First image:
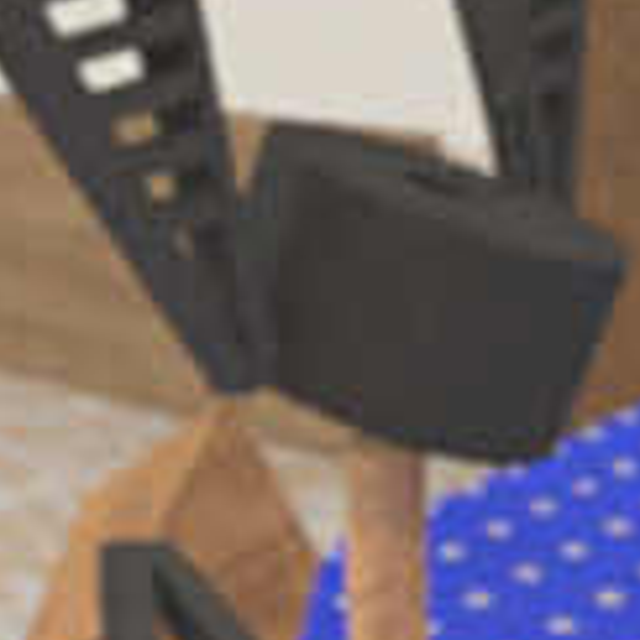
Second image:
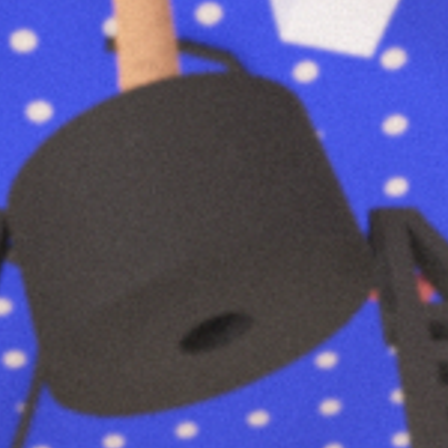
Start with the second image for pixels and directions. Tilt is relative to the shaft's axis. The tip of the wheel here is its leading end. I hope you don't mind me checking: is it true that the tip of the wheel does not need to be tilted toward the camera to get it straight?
Yes

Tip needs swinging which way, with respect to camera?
Away from the camera.

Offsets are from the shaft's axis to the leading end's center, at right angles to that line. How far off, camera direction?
1 mm too close to the camera.

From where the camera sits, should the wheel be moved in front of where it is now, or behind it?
behind

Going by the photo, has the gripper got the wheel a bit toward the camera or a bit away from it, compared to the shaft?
A bit toward the camera, 1 mm.

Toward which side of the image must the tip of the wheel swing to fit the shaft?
Right

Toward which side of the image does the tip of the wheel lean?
Left
